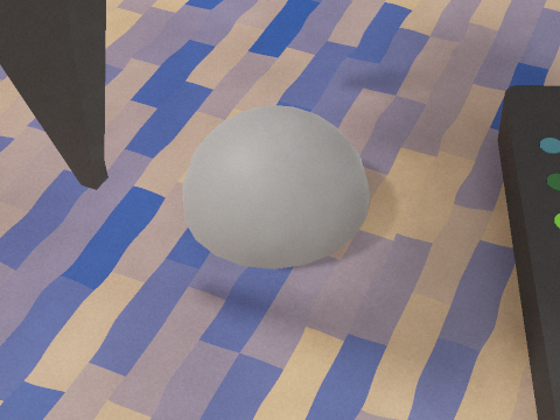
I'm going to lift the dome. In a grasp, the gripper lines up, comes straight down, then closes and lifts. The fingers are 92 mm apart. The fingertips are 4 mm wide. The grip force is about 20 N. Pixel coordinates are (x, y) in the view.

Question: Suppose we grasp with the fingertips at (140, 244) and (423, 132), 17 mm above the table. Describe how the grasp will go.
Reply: It slips out of the fingers as they lift.
